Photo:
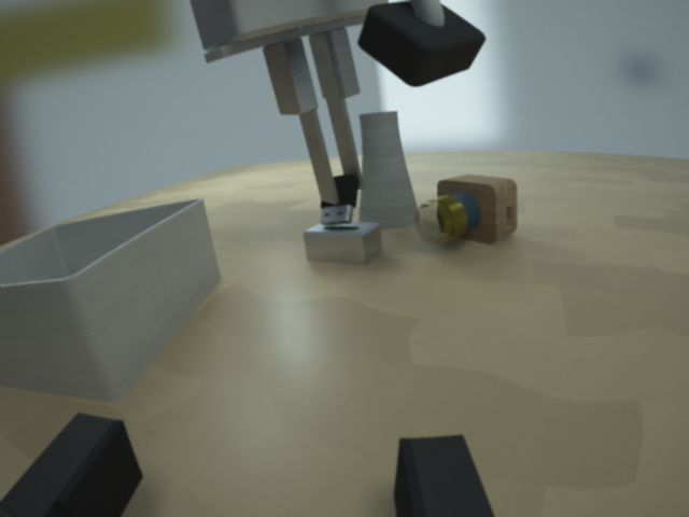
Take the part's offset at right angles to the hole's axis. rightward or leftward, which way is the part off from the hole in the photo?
leftward
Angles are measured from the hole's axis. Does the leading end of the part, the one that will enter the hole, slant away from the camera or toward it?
toward
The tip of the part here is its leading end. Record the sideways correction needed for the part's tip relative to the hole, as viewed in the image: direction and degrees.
Right, 14.3°
